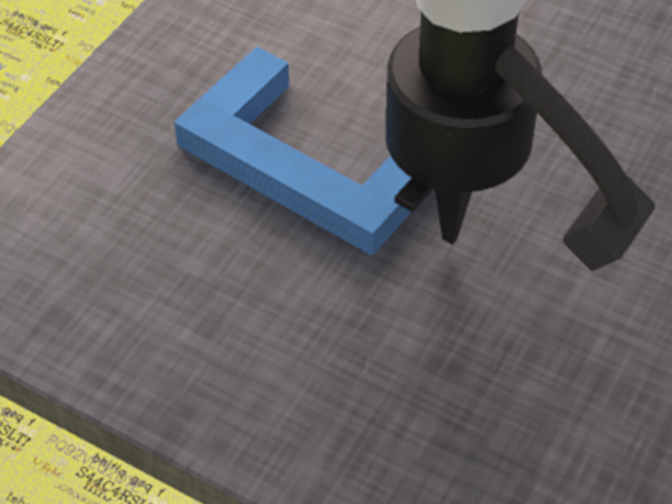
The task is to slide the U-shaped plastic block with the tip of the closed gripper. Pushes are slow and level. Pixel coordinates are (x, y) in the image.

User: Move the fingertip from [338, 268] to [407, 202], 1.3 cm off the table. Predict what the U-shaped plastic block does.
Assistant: It slides, and turns counterclockwise by about 20° (seen from above).
